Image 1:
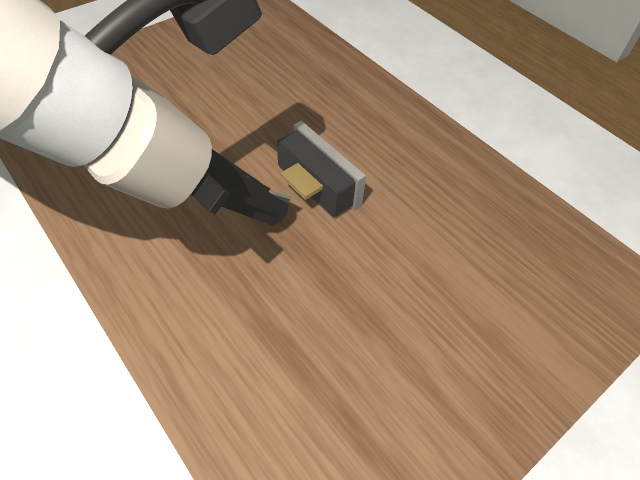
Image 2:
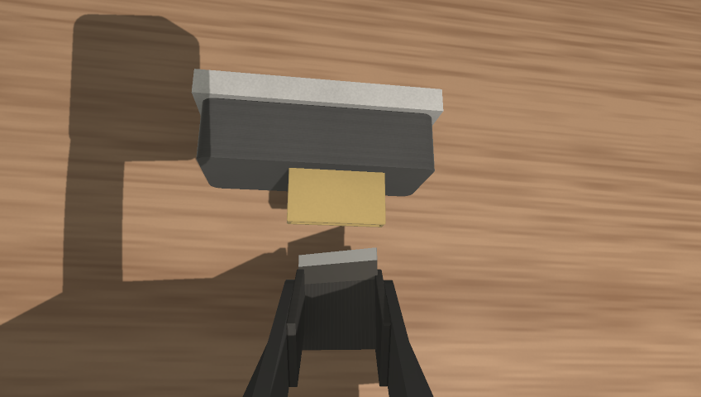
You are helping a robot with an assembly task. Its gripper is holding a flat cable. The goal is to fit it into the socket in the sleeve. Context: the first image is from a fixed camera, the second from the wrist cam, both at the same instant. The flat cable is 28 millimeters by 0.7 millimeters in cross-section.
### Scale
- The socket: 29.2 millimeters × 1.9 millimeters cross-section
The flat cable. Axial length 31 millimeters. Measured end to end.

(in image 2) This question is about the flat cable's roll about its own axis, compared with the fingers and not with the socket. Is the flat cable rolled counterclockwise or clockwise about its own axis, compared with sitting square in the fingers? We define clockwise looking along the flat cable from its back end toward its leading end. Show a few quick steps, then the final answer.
Across its leading end, its midline runs from [300, 255] to [375, 247]
Square in the fingers, that would run from [295, 251] to [377, 251]
So it's rolled about 24° counterclockwise
So: counterclockwise
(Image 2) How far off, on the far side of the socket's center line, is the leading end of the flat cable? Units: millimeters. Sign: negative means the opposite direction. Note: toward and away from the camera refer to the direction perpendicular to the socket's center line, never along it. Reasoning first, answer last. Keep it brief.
Image 2: leading end at [336, 251], socket at [336, 224]
Image 1: leading end at [284, 194], socket at [292, 186]
Let g be the gap along the axis, d the offset away from image 2's camera, and s the offset to the right in image 2
s ≈ 0.2 mm
In image 2 it looks 9.0 mm out along the axis: 0.97 g + 0.22 d = 9.0
In image 1 it looks 2.7 mm across the axis (down is positive): 0.67 d + 0.74 s = 2.7
Solving: g = 8.4 mm, d = 3.8 mm
So: 3.8
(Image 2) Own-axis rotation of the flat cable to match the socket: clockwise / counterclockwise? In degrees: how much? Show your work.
Across its leading end, its midline runs from [300, 255] to [375, 247]
Matched to the socket, that would run from [295, 250] to [376, 252]
So it's rolled about 31° counterclockwise
So: 31° clockwise
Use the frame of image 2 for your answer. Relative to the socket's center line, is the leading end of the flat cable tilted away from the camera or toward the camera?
away
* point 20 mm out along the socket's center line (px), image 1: [272, 198]
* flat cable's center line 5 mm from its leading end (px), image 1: [279, 197]
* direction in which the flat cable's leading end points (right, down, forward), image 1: [0.76, -0.47, 0.44]
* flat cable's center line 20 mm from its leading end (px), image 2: [336, 314]
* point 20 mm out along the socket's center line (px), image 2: [335, 286]
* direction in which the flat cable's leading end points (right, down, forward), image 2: [-0.01, -0.95, 0.33]
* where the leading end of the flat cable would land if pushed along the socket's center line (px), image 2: [336, 226]
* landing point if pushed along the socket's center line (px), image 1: [293, 189]
